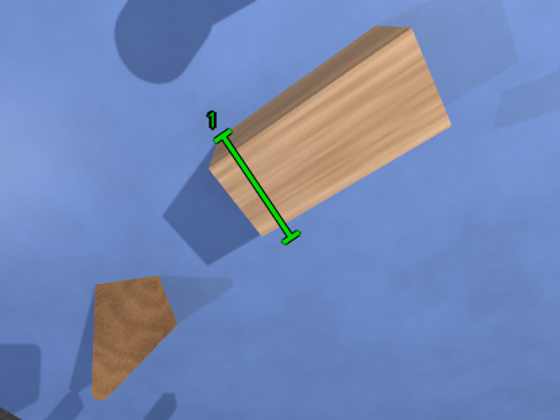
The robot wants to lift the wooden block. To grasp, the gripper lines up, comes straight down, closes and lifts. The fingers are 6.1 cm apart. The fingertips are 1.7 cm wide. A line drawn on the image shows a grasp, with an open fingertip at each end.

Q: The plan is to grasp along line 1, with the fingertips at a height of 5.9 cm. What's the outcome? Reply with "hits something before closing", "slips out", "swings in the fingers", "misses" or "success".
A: misses
